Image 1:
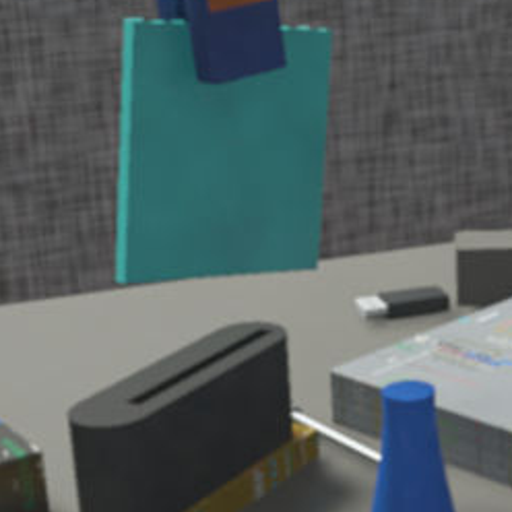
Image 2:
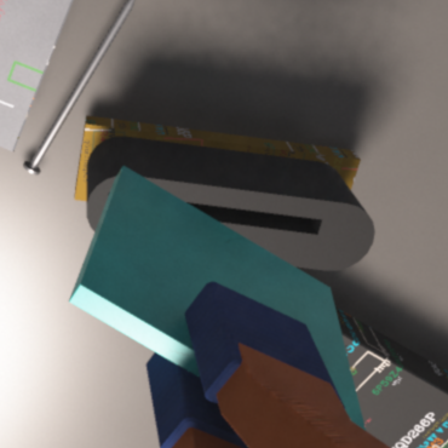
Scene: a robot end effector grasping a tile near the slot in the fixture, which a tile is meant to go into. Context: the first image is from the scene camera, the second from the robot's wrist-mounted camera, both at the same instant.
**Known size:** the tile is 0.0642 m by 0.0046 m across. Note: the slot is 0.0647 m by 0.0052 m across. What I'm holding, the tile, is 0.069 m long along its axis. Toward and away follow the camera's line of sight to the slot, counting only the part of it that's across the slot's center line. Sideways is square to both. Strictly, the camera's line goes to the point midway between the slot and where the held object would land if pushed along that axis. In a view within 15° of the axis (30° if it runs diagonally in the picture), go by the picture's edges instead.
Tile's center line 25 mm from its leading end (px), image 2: (221, 274)
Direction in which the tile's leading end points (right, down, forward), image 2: [0.20, -0.41, 0.89]
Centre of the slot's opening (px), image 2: (214, 213)
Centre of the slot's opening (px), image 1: (203, 364)
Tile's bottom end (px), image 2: (222, 233)
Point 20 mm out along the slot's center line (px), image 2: (223, 244)
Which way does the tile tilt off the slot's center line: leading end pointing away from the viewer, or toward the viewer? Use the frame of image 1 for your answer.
Toward
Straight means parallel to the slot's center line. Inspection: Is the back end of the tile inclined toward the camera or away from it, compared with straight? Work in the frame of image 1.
The back end is inclined 6.2° away from the camera.
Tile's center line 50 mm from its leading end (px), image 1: (229, 96)
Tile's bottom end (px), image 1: (221, 275)
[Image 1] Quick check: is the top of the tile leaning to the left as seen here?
No.
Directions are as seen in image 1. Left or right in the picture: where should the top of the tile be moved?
Left
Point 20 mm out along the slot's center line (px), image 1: (197, 298)
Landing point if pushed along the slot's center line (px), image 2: (209, 192)
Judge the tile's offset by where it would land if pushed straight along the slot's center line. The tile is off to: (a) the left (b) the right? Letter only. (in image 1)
b
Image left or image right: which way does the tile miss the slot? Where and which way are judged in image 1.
Image right
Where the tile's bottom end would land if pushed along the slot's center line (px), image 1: (228, 364)
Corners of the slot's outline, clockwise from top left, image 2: (108, 192), (322, 219), (317, 234), (106, 207)
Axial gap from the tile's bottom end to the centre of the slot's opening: 27.0 mm
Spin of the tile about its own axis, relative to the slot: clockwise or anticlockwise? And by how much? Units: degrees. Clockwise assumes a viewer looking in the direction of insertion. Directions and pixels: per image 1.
Clockwise, 21.1 degrees
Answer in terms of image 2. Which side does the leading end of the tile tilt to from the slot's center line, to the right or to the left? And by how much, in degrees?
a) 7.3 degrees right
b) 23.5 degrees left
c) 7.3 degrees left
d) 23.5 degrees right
a
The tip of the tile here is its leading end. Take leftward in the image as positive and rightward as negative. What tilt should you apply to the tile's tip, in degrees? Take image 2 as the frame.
7.3°
